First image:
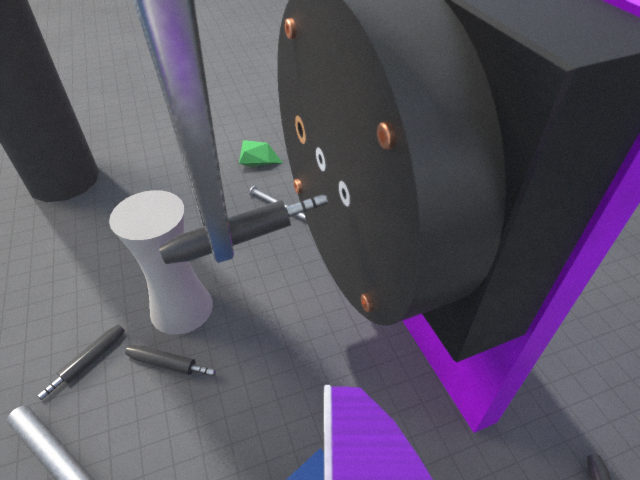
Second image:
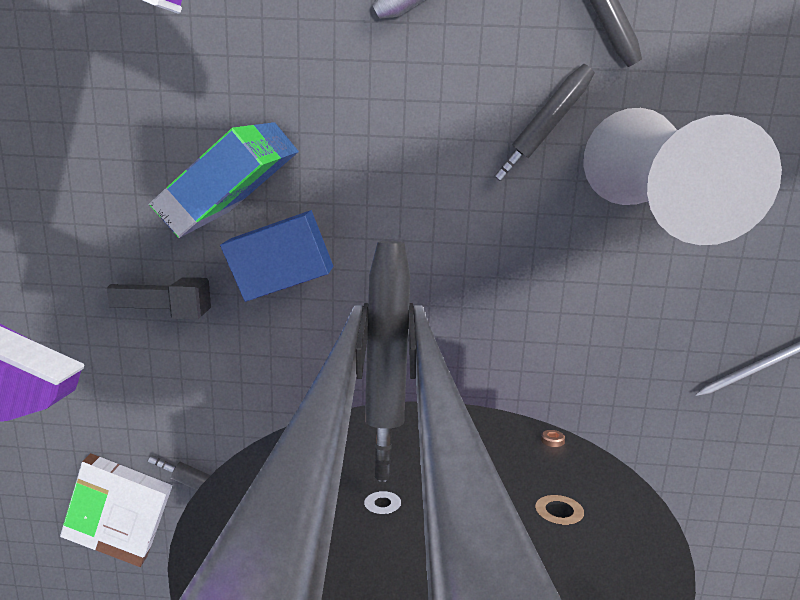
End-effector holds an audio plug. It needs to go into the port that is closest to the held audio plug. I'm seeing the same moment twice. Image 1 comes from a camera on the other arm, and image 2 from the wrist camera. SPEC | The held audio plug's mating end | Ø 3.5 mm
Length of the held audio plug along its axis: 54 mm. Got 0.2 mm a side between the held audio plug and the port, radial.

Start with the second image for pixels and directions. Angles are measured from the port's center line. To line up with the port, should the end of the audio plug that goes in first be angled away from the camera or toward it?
away
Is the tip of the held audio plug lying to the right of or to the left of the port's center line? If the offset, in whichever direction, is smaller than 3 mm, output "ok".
ok
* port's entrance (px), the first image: (344, 193)
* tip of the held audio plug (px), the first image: (326, 198)
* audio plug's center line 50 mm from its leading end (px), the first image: (175, 251)
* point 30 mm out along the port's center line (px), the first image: (255, 218)
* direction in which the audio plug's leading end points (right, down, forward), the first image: [0.93, -0.34, 0.16]
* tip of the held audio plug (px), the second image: (382, 479)
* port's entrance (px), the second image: (382, 502)
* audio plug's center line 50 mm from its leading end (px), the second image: (390, 260)
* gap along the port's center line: 6 mm
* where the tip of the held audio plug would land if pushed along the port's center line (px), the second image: (382, 502)
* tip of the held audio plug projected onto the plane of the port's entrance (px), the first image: (344, 193)
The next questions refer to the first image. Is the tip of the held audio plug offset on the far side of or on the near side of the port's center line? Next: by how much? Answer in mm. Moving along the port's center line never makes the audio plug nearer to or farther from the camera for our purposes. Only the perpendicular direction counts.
0 mm
